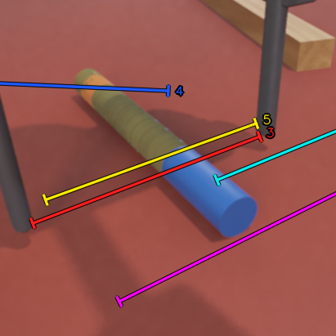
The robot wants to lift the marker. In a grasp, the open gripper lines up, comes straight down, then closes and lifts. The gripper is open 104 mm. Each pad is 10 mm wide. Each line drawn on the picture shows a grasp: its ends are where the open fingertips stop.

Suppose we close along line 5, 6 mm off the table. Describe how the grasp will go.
It's held firmly, and lifts cleanly.
